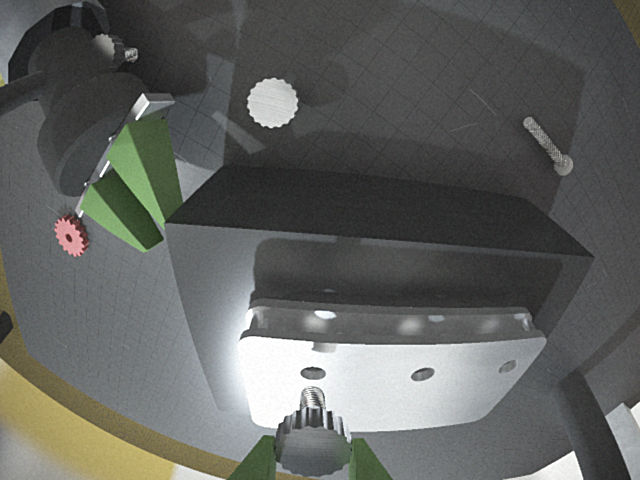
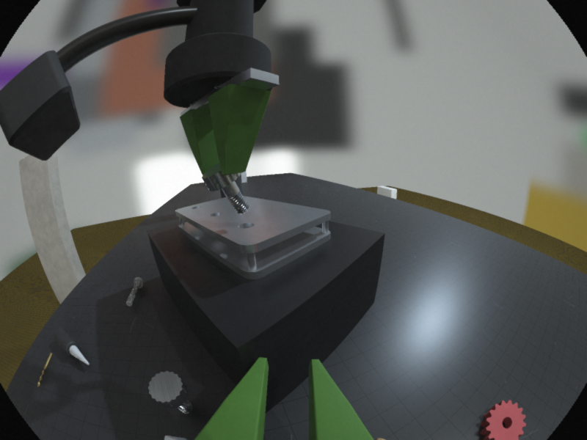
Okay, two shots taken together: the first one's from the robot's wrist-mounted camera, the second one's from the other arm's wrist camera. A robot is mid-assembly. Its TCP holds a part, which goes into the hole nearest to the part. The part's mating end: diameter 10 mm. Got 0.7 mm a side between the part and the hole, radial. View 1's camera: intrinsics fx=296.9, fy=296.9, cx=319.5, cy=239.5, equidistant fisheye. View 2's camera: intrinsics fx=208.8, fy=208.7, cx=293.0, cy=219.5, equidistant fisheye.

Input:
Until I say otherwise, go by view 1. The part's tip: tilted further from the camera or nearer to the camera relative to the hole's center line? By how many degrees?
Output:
26° further

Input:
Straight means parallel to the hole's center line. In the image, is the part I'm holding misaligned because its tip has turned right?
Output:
No

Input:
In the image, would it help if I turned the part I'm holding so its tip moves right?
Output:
Yes
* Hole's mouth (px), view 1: (313, 373)
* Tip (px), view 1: (312, 394)
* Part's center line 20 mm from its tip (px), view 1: (312, 425)
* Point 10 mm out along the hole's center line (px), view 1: (312, 393)
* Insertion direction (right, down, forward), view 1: [0.02, -0.50, 0.86]
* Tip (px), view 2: (243, 210)
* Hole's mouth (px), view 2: (246, 225)
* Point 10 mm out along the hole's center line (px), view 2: (244, 211)
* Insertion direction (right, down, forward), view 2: [0.05, 0.95, 0.31]
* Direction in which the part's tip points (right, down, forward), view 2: [0.35, 0.74, 0.57]
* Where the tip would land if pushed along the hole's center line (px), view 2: (245, 225)
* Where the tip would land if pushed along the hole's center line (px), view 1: (313, 372)
